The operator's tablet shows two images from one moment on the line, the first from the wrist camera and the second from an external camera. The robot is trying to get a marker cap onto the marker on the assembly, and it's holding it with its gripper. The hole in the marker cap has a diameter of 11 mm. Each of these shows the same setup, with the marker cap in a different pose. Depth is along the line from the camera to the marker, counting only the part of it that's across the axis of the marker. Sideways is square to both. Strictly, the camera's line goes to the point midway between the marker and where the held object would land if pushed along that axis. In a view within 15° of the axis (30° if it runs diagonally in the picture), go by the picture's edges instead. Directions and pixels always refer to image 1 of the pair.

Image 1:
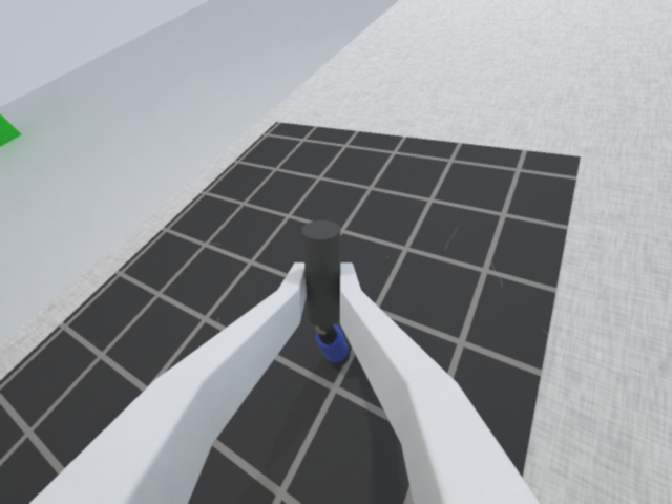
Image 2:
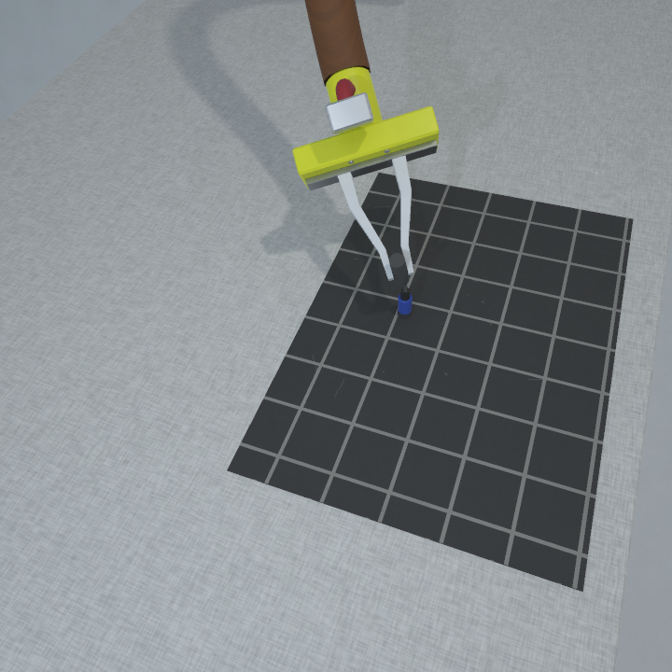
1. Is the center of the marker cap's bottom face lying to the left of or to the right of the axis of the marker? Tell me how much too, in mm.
right, 2 mm
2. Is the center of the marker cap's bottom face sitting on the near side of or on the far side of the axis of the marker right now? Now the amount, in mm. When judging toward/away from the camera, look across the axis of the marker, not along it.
near side, 3 mm
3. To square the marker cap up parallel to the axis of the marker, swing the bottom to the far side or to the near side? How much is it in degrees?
far side, 12 degrees
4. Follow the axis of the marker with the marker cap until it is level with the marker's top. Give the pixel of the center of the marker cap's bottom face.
(327, 323)

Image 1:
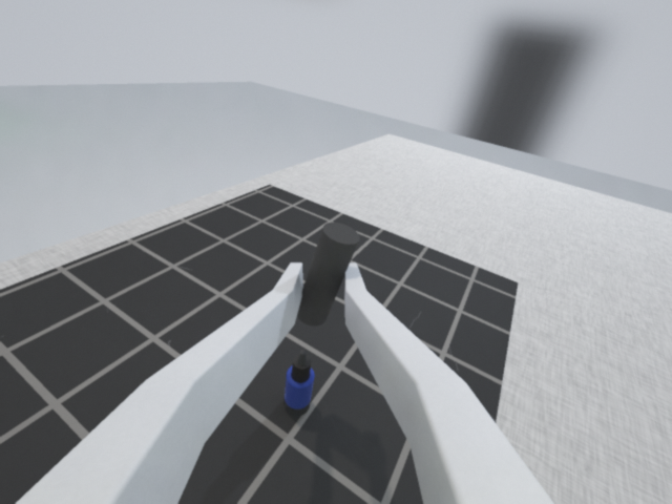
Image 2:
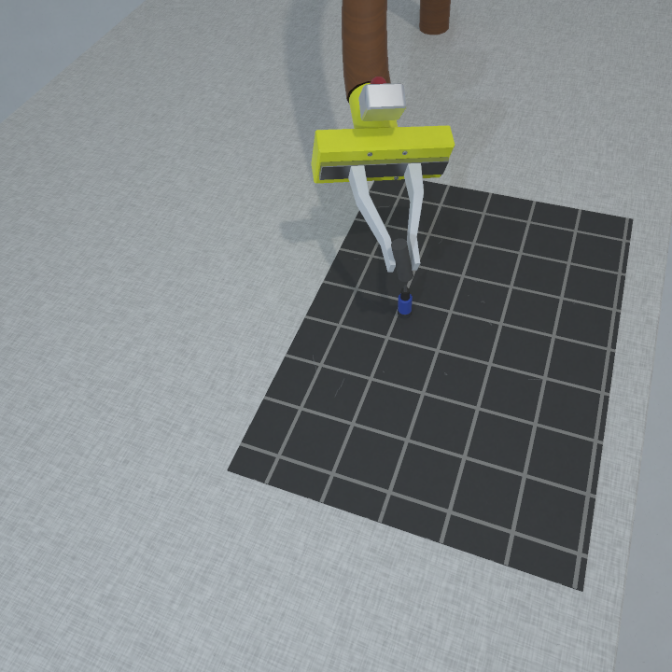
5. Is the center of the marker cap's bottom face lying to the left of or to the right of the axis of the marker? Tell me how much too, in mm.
right, 1 mm
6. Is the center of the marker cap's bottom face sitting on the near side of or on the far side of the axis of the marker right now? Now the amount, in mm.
far side, 5 mm
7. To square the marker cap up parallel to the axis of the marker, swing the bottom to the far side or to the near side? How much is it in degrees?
0 degrees
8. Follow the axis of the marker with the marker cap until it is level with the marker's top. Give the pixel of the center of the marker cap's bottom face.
(307, 343)

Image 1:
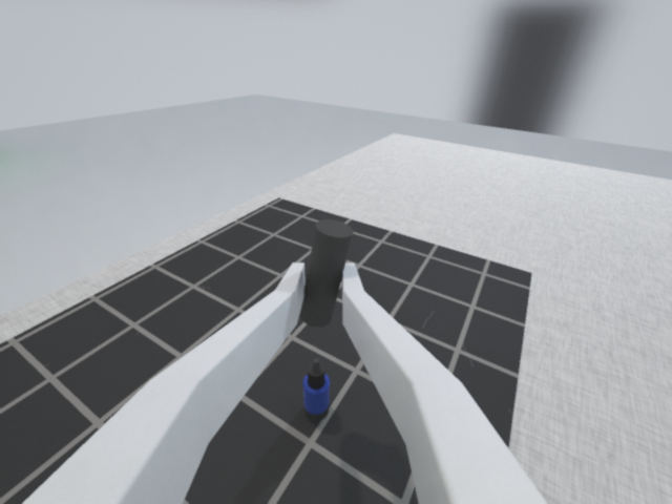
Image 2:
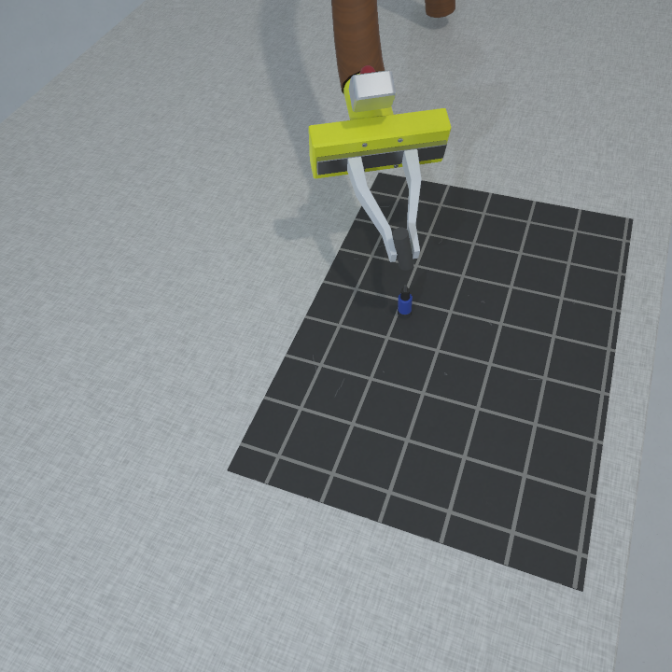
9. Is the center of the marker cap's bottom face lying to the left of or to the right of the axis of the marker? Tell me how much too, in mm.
0 mm
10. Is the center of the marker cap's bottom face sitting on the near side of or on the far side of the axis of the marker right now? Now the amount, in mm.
0 mm
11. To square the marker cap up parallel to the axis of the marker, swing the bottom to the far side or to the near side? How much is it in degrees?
far side, 3 degrees
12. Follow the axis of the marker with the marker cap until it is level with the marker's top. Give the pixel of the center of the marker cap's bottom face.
(316, 360)

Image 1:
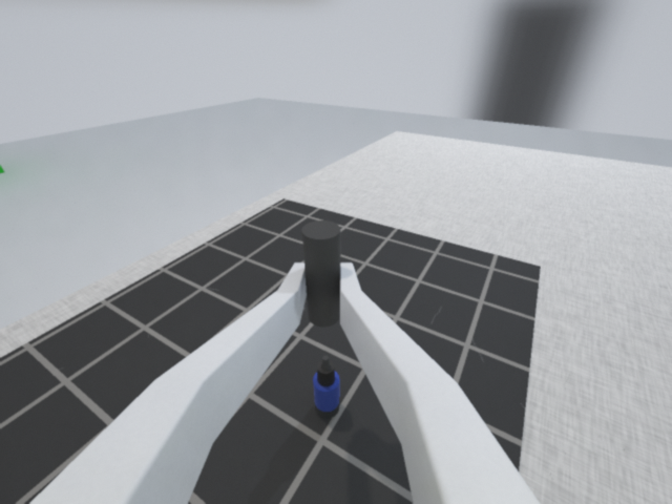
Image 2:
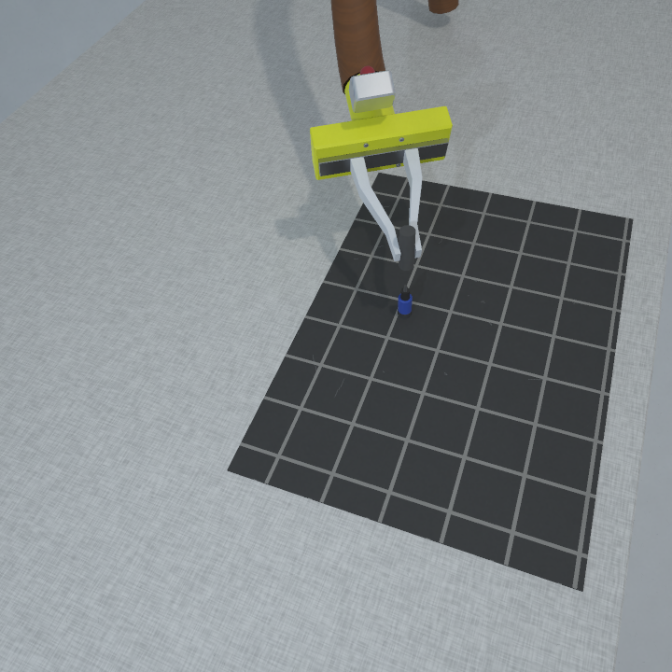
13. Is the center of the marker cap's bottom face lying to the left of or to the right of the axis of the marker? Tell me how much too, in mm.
0 mm
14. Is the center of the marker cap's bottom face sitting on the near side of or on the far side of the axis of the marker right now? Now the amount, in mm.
0 mm
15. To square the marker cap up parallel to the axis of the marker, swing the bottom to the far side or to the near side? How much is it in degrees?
0 degrees
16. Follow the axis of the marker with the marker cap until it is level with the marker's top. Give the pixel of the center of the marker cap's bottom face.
(325, 357)

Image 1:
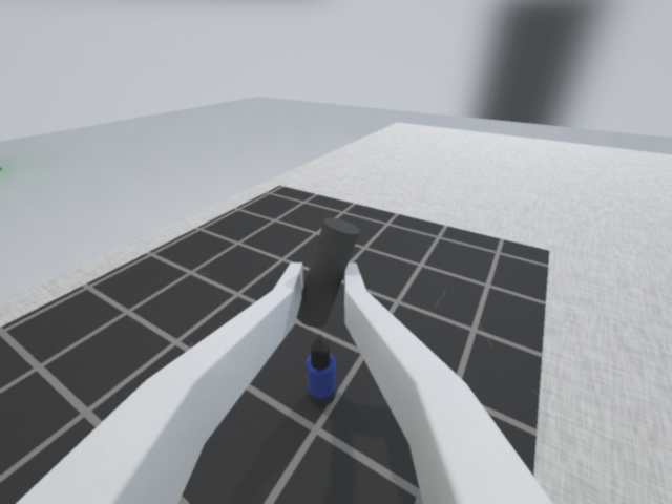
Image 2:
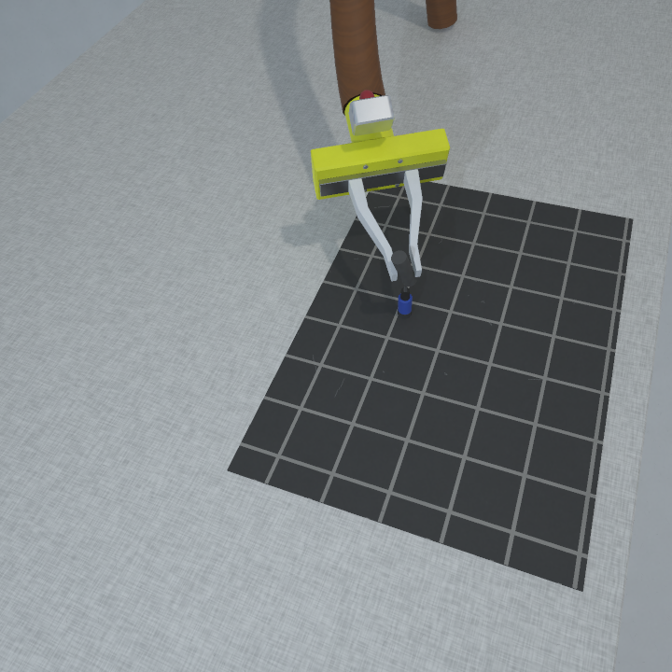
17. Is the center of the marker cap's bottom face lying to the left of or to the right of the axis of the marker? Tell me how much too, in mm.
left, 3 mm
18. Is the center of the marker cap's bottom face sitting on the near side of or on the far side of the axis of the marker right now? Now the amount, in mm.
far side, 3 mm
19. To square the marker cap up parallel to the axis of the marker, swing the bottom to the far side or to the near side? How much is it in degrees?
far side, 8 degrees
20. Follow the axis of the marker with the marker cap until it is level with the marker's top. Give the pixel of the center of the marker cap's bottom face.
(312, 332)
